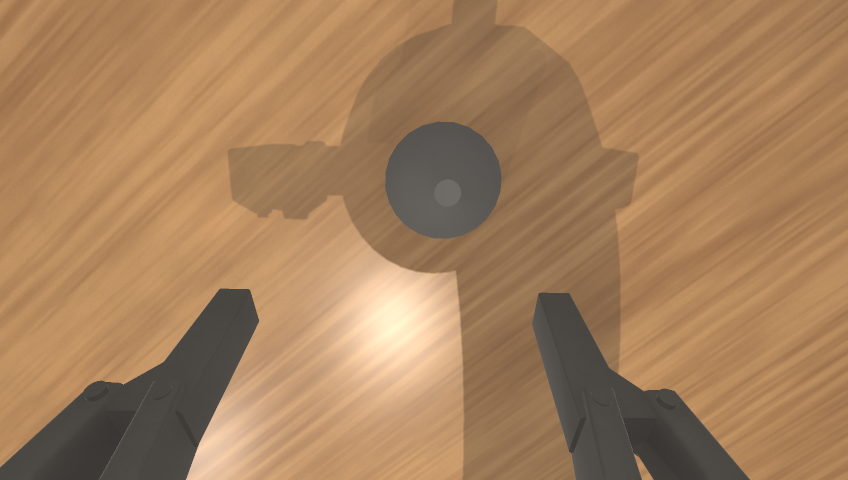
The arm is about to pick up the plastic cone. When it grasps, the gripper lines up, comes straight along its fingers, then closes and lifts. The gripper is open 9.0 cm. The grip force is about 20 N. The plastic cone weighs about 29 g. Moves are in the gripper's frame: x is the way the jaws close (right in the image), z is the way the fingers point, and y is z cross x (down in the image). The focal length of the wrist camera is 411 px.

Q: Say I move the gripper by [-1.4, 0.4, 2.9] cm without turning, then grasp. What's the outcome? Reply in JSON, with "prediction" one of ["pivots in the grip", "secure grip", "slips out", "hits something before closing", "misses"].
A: {"prediction": "misses"}
